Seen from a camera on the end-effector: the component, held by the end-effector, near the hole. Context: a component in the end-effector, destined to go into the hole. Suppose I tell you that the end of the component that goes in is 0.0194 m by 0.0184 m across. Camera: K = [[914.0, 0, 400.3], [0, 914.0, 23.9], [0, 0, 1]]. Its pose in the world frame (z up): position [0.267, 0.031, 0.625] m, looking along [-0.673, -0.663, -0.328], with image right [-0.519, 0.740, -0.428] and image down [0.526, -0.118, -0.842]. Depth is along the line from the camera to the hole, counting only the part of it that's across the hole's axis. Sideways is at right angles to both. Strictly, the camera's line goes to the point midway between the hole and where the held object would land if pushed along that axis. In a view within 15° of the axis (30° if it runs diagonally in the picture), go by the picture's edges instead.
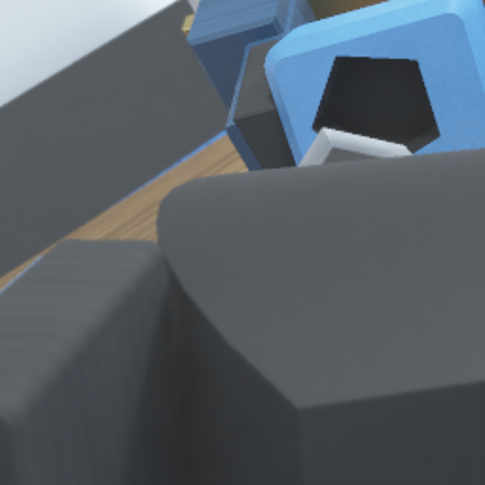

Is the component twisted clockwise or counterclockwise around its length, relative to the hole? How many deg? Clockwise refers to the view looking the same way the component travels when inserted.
14° clockwise

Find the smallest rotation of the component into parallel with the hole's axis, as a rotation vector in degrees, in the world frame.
[4, 0, -19]

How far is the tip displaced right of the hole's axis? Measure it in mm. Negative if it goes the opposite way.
1.9

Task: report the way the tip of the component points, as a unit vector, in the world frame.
[-0.61, -0.78, -0.16]

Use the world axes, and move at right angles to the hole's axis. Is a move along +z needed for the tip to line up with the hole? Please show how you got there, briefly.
Move right ≈ -1.9 mm, along [-0.20, 0.62, -0.76]
Move farther from the camera ≈ -2.0 mm, along [0.52, -0.59, -0.61]
z: -1.9 × -0.76 + -2.0 × -0.61 = 2.7 mm
=> yes

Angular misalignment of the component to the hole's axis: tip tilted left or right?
left

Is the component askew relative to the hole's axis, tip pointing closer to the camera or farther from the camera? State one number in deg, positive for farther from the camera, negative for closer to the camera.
14

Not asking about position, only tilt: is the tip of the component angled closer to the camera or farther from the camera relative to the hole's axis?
farther

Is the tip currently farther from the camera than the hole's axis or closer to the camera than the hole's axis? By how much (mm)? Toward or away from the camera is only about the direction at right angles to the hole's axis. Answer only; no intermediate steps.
2.0 mm farther

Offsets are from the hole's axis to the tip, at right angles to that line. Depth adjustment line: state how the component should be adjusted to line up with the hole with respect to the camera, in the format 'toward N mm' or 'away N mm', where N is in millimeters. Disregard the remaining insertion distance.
toward 2.0 mm

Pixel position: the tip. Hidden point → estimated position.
(348, 190)

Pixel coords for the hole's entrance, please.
(375, 112)

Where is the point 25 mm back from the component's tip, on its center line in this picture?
(377, 250)

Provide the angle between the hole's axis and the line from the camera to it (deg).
20

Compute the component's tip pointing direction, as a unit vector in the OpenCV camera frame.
[-0.19, -0.09, 0.98]

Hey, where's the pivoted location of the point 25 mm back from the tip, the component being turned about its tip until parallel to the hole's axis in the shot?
(306, 273)

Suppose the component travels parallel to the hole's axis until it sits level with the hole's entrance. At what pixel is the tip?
(380, 127)

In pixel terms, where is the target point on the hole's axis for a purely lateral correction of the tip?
(342, 173)
